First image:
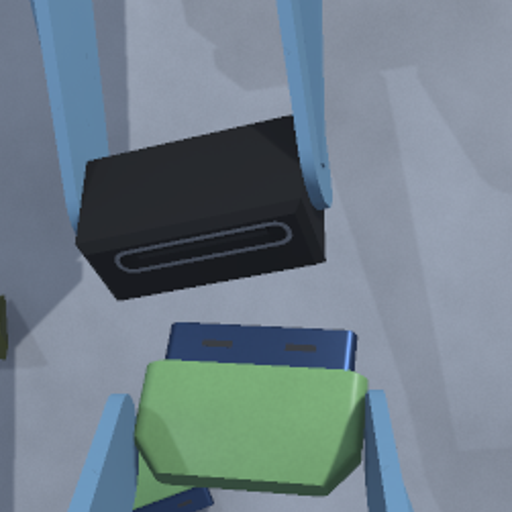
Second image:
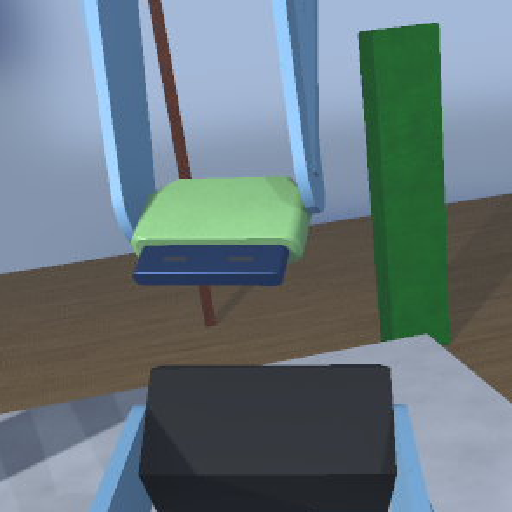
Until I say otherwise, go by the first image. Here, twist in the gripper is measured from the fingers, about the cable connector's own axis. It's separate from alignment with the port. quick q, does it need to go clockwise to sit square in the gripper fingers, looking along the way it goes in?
yes

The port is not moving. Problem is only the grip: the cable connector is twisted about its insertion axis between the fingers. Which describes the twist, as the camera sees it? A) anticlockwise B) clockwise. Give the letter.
A

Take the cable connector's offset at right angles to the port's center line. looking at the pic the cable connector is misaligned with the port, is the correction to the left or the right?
to the left

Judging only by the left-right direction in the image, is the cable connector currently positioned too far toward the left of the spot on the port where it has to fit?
No

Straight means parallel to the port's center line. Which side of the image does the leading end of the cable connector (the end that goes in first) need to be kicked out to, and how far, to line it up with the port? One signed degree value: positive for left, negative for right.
7°

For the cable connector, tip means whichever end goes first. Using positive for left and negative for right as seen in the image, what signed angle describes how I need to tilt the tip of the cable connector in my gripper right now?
7°

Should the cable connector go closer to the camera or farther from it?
Farther

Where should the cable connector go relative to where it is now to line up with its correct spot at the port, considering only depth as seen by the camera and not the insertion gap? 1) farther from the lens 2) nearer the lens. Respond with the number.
1

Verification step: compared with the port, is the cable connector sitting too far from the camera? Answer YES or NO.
NO

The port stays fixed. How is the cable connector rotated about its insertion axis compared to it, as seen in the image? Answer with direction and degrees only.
clockwise 9 degrees

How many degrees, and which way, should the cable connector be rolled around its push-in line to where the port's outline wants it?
9° counterclockwise.

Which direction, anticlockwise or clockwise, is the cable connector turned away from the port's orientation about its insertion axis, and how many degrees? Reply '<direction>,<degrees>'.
clockwise,9

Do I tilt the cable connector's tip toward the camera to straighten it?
No.

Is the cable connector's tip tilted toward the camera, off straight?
Yes.

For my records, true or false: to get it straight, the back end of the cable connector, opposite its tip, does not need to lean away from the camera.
True
